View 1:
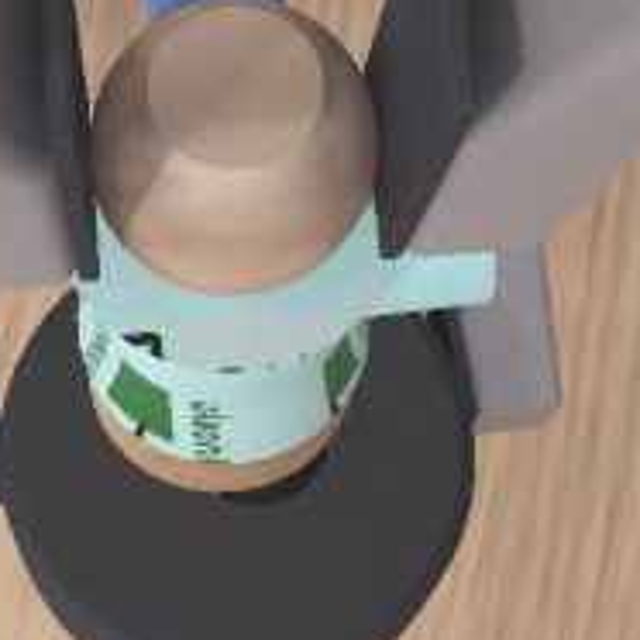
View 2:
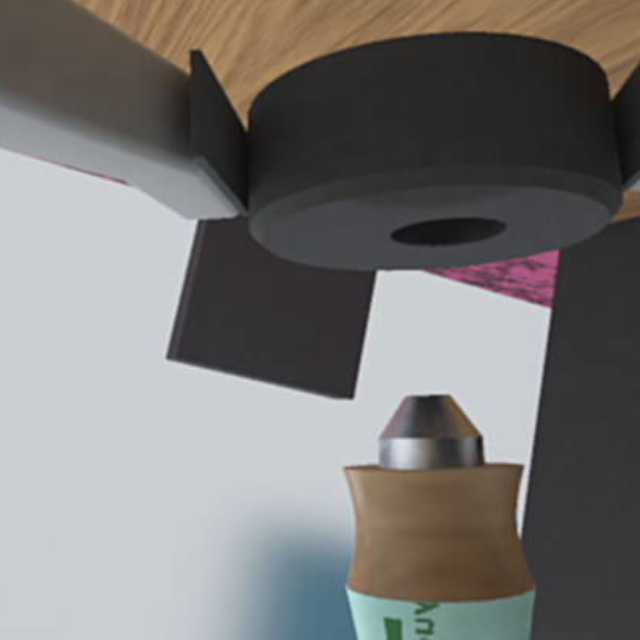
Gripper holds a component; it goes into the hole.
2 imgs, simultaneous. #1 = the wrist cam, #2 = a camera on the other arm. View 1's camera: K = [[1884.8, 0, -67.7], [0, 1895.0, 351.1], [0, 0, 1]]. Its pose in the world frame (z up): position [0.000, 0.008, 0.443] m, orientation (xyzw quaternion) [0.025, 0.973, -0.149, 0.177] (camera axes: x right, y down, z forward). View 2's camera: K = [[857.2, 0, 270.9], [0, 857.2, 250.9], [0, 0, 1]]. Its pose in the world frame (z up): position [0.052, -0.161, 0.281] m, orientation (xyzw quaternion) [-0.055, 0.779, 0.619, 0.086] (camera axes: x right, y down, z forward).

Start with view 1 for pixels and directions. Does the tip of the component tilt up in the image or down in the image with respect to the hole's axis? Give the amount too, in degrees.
2° up

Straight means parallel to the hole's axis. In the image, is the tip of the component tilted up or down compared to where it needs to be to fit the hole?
up

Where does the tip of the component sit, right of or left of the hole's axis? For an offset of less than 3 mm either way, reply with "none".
Left

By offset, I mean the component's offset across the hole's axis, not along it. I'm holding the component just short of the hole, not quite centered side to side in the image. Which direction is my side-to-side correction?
Rightward.

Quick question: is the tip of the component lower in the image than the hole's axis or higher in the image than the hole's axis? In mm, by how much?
2.0 mm lower

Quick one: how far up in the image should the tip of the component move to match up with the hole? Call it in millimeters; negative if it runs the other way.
2.0
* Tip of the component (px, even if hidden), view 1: (218, 392)
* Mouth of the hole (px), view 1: (253, 430)
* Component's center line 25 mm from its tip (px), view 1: (222, 319)
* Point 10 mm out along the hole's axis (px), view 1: (257, 405)
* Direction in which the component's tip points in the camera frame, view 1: [0.13, 0.26, 0.96]
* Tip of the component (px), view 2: (427, 395)
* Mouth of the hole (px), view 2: (448, 233)
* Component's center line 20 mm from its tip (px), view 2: (436, 549)
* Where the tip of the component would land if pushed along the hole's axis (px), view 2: (417, 237)
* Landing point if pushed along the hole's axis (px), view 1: (215, 450)

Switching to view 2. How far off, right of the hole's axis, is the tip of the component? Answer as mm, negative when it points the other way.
-4.4

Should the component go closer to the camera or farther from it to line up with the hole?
Closer

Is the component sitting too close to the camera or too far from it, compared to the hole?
Too far
